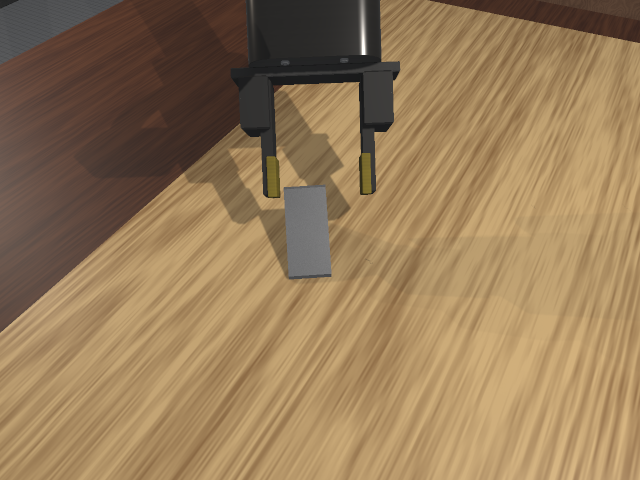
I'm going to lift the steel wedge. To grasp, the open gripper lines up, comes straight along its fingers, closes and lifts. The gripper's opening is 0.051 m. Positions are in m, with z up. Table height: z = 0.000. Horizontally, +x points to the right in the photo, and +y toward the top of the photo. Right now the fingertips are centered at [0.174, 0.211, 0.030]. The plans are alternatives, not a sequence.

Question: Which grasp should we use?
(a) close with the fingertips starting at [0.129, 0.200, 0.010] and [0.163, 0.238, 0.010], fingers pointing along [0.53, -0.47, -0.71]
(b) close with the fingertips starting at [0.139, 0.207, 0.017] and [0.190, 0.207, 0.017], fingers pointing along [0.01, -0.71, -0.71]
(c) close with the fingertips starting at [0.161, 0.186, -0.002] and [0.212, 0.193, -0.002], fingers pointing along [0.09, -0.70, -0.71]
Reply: (b)

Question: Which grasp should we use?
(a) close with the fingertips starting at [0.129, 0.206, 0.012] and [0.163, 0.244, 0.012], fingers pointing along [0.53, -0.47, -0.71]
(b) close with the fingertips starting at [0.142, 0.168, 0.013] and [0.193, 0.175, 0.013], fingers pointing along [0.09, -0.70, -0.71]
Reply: (b)

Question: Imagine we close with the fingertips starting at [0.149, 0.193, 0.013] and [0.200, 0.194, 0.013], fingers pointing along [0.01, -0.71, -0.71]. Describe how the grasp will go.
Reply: It's held firmly, and lifts cleanly.

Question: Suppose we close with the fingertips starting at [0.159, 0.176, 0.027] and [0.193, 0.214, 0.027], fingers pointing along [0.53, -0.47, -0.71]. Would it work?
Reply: No.

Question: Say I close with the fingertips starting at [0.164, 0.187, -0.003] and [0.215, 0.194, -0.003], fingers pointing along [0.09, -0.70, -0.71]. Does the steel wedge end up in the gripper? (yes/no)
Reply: no

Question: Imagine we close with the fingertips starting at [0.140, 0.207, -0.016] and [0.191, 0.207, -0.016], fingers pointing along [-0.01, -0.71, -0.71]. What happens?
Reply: A finger hits the table on the way in.
